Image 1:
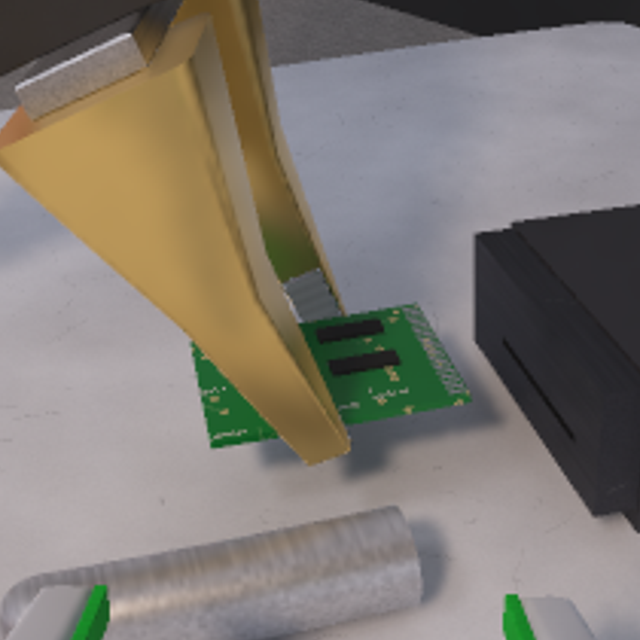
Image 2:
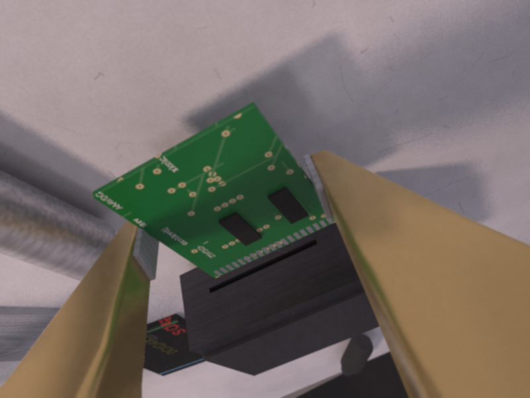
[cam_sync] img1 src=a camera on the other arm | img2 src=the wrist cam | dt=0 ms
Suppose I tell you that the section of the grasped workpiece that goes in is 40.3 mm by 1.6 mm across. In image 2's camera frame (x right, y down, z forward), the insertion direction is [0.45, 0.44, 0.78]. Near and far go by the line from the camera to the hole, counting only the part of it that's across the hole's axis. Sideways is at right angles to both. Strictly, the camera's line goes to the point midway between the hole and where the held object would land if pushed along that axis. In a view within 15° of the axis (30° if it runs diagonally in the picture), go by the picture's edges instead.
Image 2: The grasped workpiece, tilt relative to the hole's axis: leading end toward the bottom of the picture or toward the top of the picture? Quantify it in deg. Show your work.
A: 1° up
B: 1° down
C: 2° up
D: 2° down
Leading end at (274, 248)
50 mm back along its center line: (170, 152)
If it were straight, that would be at (167, 161)
The difference has a component of 9.3 px toward the top of the picture
At about 4.88 px/mm, that's 9.3 / 4.88 = 1.9 mm
Its tail end leans asin(1.9 / 50) = 2° that way, so its leading end points toward the bottom of the picture
Answer: D

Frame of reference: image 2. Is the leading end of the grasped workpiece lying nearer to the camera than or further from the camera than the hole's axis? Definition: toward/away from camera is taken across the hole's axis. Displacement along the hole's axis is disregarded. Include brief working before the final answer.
Image 2: leading end at (274, 248), hole at (261, 267)
Image 1: leading end at (442, 349), hole at (536, 387)
Let g be the gap along the axis, d the offset away from image 2's camera, and s the offset downward in image 2
s ≈ -6.9 mm
In image 2 it looks -0.1 mm out along the axis: 0.56 g + 0.83 d + 0.03 s = -0.1
In image 1 it looks 17.7 mm out along the axis: 0.95 g + 0.01 d - 0.32 s = 17.7
Solving: g = 16.4 mm, d = -11.0 mm
Answer: Nearer
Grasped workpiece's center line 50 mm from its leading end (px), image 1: (202, 391)
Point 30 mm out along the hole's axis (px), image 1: (394, 411)
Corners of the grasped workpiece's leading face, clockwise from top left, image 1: (417, 303), (471, 394), (471, 401), (418, 309)
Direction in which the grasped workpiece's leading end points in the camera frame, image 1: [0.97, -0.15, 0.19]
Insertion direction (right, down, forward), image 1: [0.97, -0.13, 0.22]
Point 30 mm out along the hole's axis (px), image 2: (211, 231)
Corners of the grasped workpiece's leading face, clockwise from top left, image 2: (215, 273), (336, 216), (338, 221), (215, 278)
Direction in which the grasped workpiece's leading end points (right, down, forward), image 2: [0.44, 0.47, 0.76]
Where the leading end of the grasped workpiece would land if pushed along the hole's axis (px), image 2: (297, 267)
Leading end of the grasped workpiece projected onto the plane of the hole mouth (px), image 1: (517, 337)

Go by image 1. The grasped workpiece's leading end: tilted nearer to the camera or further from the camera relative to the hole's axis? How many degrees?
Nearer, 2°
